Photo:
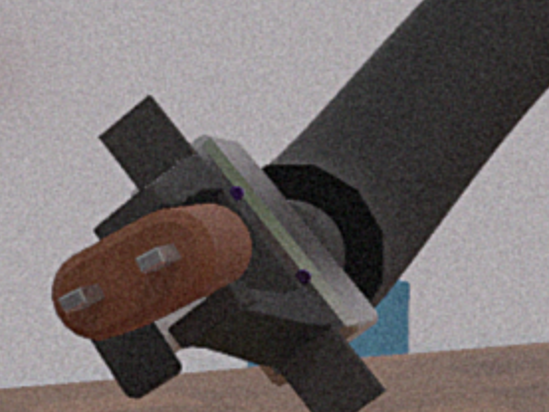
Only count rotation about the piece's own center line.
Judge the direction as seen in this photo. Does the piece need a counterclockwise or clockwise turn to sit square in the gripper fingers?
counterclockwise
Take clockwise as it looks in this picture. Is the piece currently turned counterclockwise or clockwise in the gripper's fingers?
clockwise
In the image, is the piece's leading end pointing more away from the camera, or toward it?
toward
